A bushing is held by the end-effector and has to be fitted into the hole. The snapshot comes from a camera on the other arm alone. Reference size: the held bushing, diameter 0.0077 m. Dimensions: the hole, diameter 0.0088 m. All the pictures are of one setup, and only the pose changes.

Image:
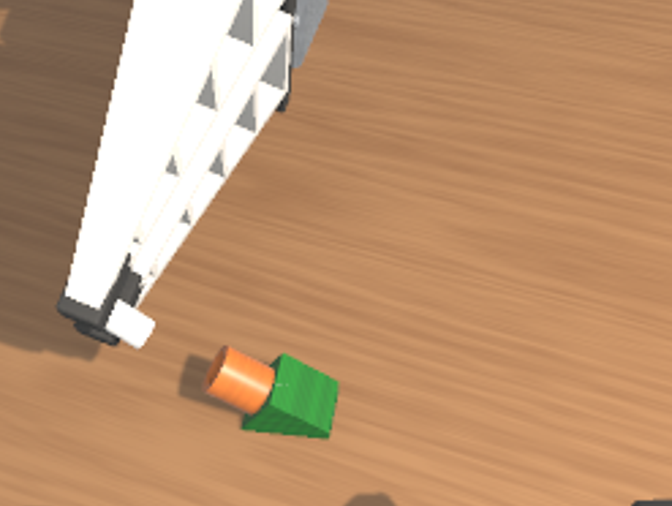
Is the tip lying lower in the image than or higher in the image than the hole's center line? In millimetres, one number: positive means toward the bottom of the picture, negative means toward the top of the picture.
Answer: 0.2

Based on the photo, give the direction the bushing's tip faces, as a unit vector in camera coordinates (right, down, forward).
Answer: [0.79, 0.49, 0.36]

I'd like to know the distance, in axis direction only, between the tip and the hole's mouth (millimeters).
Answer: 19.0

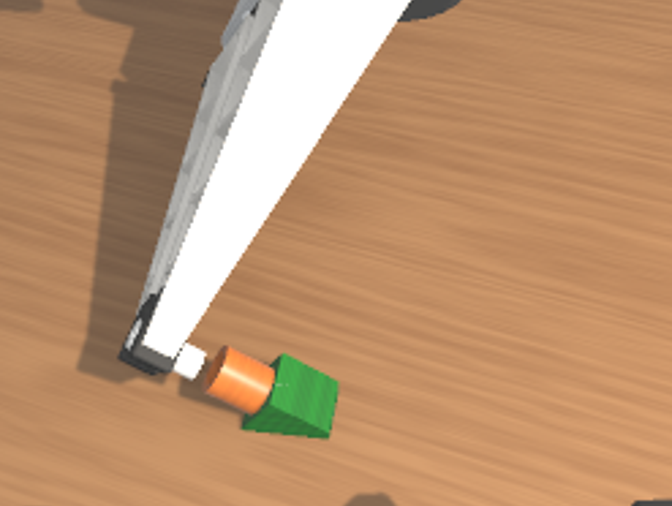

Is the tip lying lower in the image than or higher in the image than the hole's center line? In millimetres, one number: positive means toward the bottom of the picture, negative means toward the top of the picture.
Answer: 1.4

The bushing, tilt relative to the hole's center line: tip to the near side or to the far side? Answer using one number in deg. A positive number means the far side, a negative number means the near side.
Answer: 0.2

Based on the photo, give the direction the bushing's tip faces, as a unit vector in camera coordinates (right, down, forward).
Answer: [0.83, 0.41, 0.37]

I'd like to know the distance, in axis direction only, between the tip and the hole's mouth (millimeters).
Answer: 3.9

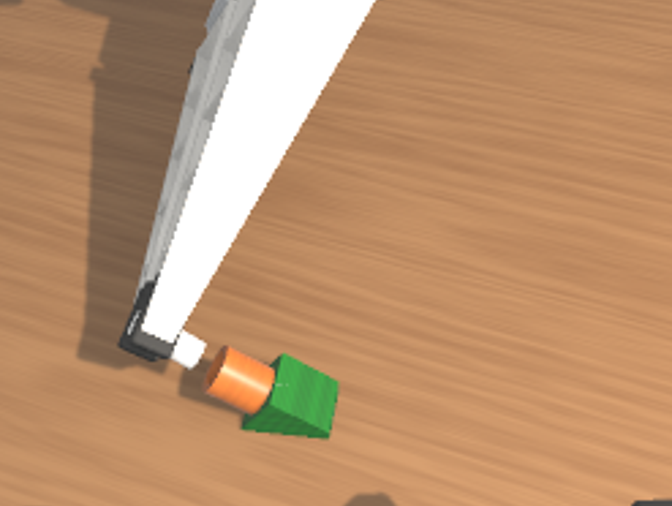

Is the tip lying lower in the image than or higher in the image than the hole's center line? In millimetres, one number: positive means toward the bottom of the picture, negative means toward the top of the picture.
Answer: -0.8

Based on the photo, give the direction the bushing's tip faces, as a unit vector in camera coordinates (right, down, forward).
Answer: [0.81, 0.46, 0.37]

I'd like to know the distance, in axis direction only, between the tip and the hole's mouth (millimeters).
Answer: 4.6
